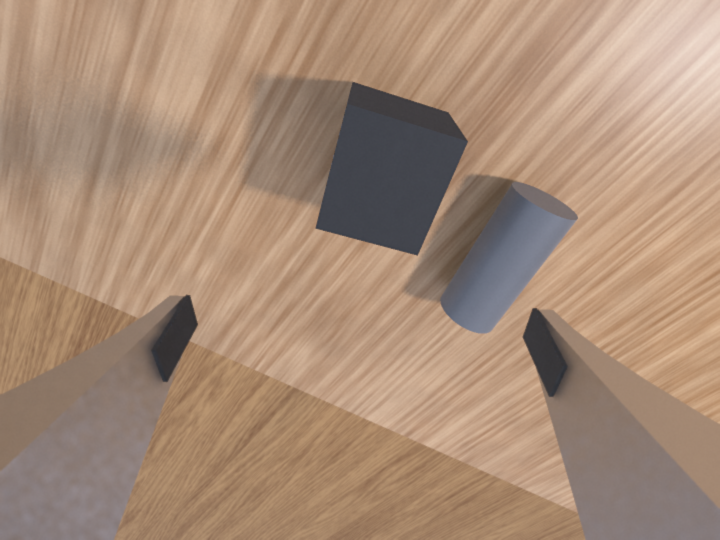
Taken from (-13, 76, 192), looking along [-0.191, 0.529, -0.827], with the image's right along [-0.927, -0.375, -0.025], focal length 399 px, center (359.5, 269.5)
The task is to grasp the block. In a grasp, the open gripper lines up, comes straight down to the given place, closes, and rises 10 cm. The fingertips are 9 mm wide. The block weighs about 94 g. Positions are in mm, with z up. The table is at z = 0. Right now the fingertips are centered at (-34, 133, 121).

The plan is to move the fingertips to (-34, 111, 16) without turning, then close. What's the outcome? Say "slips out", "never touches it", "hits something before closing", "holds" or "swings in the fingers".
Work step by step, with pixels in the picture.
Open fingertips: (294, 111) and (477, 117)
Their height above the table: 16 mm
Way in: clear.
The fingers overlap it by 29 mm from their tips.
Width at the pads: 47 mm
Once gripped, the pads press on it about 5° from head-on.
Weight: about 94 g
Center of mass: (384, 167), 22 mm horizontally from the middle of where it's gripped
The pads can hold that.
Answer: holds
